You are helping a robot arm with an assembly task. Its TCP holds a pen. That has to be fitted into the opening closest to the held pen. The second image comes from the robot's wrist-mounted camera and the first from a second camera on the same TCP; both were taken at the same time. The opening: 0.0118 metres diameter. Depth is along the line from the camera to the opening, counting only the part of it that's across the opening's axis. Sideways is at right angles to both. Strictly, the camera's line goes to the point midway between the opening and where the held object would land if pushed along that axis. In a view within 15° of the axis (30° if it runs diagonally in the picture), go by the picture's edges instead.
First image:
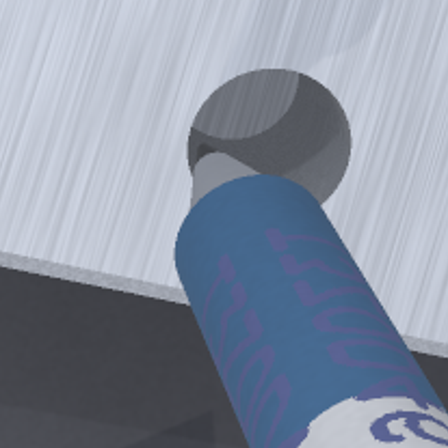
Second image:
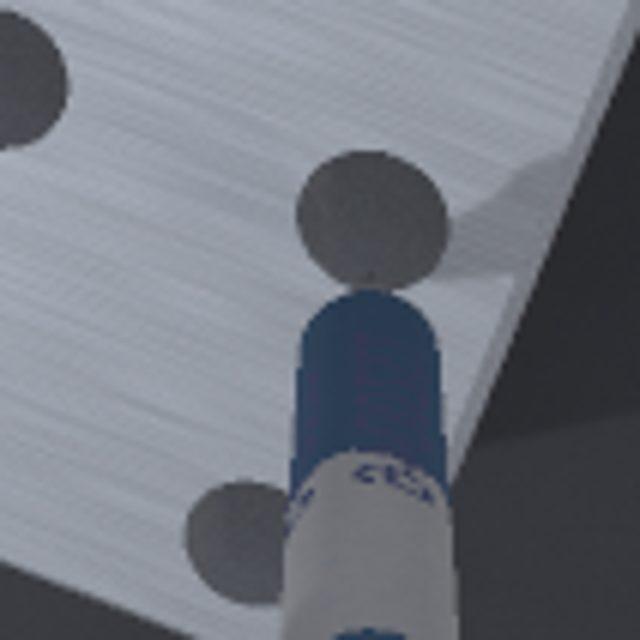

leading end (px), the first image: (203,149)
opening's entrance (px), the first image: (270,146)
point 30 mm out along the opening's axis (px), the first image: (309,221)
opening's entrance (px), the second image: (372,222)
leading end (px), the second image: (368,280)
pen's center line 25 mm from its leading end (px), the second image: (368,389)
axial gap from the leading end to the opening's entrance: 0 mm
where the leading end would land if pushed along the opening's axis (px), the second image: (369,278)
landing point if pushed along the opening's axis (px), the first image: (203,149)
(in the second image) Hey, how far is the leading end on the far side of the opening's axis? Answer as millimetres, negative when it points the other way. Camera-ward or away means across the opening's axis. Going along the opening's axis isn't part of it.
4
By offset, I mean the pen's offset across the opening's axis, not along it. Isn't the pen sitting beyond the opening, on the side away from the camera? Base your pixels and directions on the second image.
Yes
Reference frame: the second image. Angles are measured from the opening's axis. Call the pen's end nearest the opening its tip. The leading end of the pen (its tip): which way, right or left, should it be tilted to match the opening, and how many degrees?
Right, 8.0°
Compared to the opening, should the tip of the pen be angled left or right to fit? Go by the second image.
Right.
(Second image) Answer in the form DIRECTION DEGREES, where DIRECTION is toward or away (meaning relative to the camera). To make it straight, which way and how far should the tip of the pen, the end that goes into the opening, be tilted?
toward 11.6
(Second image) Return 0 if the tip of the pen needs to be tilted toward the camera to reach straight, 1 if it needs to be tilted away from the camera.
0
